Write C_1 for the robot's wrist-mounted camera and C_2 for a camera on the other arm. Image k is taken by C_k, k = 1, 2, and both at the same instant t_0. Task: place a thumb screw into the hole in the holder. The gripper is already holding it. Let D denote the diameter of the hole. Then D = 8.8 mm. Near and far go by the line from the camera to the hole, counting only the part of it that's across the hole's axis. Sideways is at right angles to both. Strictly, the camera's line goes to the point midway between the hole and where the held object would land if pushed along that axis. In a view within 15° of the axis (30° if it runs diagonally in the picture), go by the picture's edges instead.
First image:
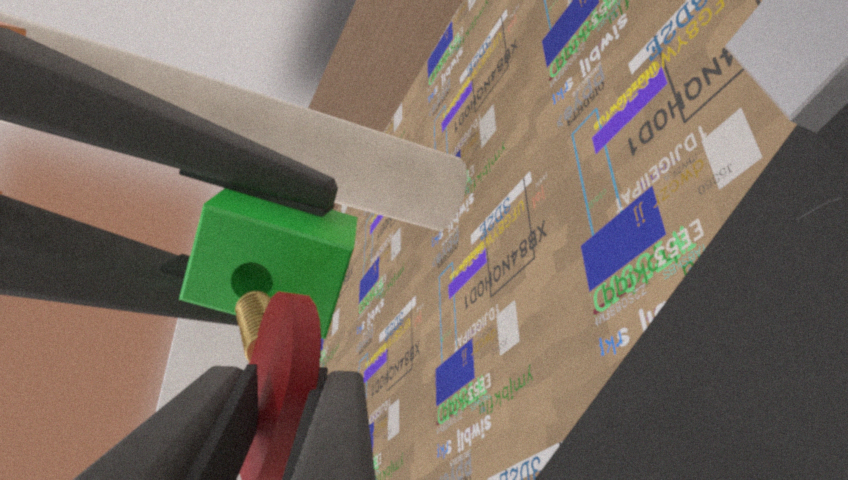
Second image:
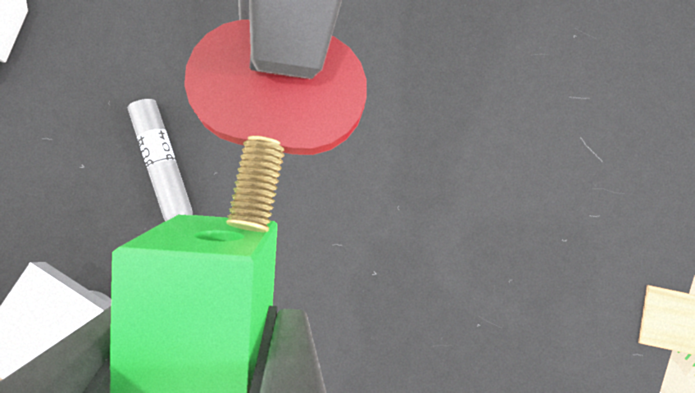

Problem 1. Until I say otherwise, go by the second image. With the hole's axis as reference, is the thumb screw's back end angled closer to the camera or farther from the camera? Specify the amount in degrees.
farther, 18°

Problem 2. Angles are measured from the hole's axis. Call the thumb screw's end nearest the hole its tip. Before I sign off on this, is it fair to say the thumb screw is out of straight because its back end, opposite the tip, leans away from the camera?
Yes

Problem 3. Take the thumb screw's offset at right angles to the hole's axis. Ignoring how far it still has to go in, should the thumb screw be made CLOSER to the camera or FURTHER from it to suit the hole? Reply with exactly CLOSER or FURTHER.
CLOSER

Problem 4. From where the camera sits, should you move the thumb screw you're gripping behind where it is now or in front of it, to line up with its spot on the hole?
In front

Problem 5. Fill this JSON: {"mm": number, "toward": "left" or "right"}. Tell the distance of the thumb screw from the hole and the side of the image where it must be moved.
{"mm": 4.9, "toward": "left"}

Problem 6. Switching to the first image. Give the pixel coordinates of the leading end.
(254, 306)

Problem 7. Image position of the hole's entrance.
(251, 282)

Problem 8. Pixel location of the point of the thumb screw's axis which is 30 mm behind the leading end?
(277, 395)

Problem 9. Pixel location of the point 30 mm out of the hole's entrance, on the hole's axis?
(218, 338)

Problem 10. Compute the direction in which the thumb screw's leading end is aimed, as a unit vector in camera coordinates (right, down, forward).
[-0.34, -0.42, 0.84]

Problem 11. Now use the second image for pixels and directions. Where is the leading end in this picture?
(247, 227)

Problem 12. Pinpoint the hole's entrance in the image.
(219, 235)

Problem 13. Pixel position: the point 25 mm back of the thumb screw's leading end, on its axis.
(274, 100)

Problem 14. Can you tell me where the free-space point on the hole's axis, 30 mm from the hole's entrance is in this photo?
(227, 64)

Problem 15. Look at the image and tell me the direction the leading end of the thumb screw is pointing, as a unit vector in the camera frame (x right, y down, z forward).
[-0.17, 0.96, -0.21]

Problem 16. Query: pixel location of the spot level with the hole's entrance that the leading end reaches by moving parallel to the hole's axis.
(246, 235)

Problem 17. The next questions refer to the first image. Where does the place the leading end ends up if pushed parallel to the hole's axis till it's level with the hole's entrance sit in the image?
(255, 304)
